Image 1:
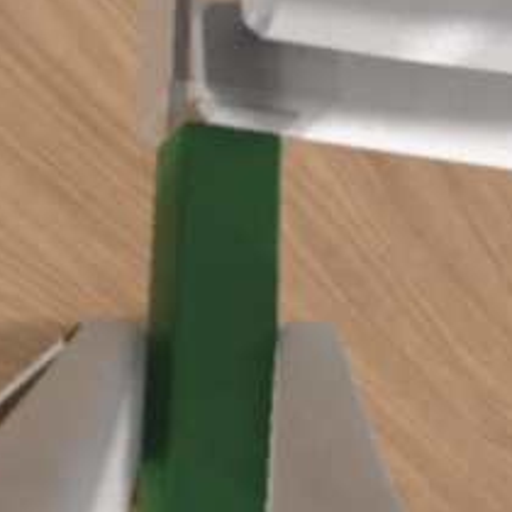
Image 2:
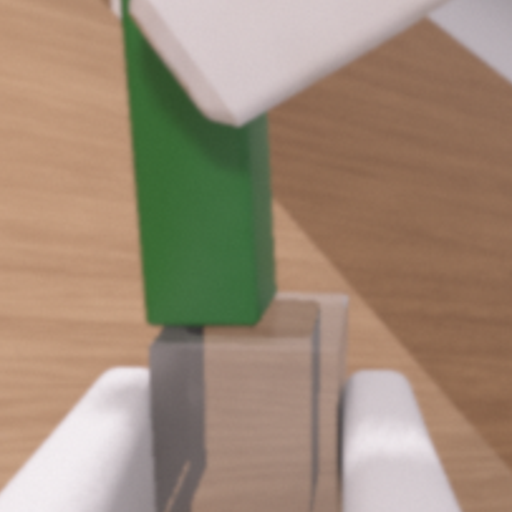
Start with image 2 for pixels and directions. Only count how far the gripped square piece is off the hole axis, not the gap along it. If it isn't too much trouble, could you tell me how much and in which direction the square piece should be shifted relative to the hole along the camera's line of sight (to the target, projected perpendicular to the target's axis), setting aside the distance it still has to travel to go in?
1.1 mm toward the camera
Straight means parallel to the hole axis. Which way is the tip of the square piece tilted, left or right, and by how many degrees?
Right, 3 degrees
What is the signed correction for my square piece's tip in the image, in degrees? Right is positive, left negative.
-3°
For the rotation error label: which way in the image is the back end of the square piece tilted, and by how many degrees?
Left, 3°
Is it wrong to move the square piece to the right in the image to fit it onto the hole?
No
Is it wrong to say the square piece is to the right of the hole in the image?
Yes
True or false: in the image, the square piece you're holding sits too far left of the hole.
True
